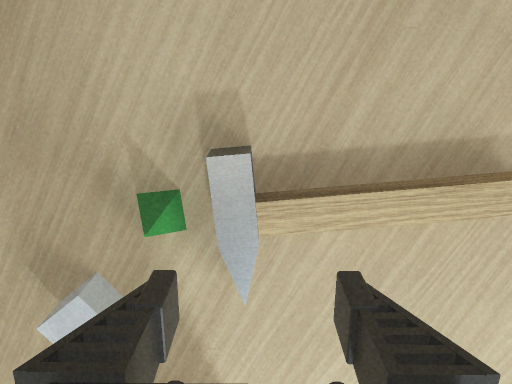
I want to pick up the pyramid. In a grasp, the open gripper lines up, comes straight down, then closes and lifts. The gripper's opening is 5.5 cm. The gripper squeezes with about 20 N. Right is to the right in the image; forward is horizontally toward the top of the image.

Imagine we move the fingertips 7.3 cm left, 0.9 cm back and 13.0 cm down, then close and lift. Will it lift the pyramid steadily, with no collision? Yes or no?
No

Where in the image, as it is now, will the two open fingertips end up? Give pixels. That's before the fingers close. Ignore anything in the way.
(109, 202) and (189, 202)
